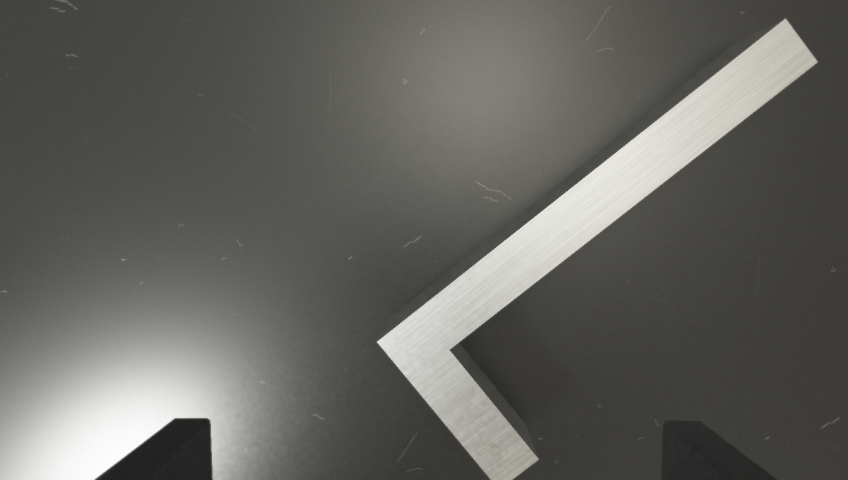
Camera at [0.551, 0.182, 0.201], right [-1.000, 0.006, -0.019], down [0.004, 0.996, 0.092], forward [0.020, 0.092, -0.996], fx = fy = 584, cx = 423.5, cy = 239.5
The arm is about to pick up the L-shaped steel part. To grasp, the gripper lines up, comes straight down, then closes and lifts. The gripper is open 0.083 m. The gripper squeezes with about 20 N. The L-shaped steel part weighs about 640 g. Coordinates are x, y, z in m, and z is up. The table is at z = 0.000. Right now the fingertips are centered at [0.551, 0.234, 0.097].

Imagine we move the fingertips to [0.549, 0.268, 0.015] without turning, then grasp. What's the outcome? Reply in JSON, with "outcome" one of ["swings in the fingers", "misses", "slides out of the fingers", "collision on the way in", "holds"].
{"outcome": "swings in the fingers"}
